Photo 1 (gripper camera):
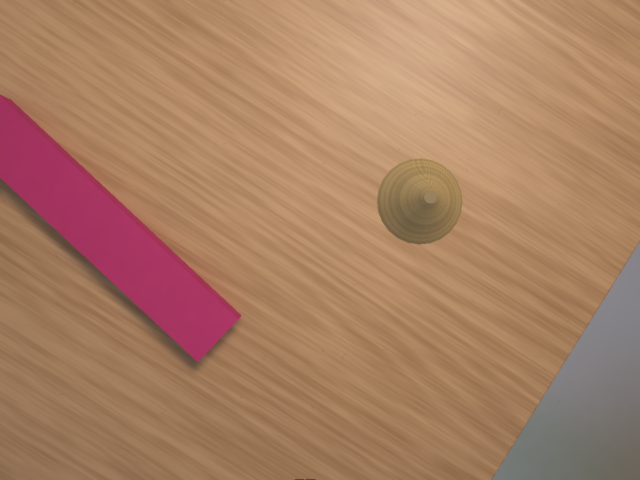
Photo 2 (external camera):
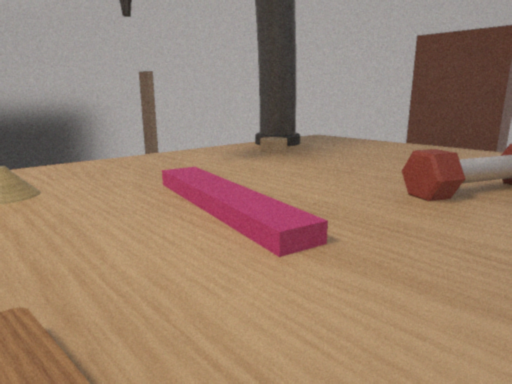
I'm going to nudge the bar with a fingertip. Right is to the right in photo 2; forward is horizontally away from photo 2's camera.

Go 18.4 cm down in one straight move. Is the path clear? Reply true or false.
false
